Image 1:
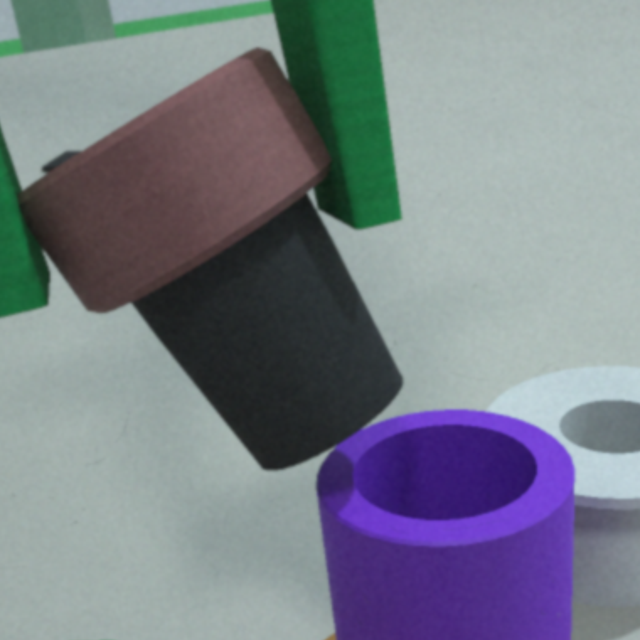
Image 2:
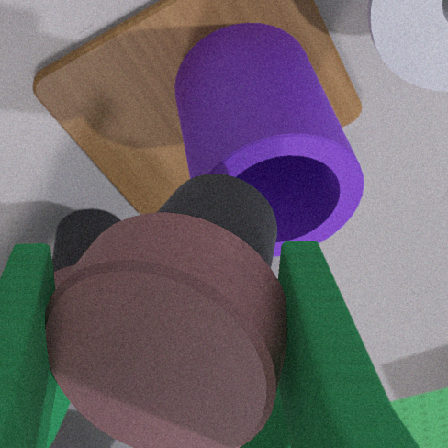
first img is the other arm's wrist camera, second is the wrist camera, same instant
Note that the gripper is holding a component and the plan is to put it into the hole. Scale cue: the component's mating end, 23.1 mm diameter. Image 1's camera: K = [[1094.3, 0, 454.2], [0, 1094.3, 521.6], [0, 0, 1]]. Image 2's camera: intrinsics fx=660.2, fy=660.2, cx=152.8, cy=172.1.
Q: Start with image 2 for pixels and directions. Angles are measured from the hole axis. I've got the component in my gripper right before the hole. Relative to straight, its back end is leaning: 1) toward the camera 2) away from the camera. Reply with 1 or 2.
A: 1
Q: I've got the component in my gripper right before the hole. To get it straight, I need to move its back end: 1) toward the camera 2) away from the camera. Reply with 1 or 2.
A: 2
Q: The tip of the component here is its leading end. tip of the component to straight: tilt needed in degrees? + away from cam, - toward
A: -21.1°
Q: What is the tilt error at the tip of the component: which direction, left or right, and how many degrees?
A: Right, 17.7°
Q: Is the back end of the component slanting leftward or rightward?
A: It slants leftward.
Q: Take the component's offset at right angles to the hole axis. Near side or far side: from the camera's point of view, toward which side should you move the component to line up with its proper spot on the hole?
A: Far side
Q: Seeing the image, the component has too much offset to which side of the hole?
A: The left
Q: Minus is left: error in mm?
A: -12 mm
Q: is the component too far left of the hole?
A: yes
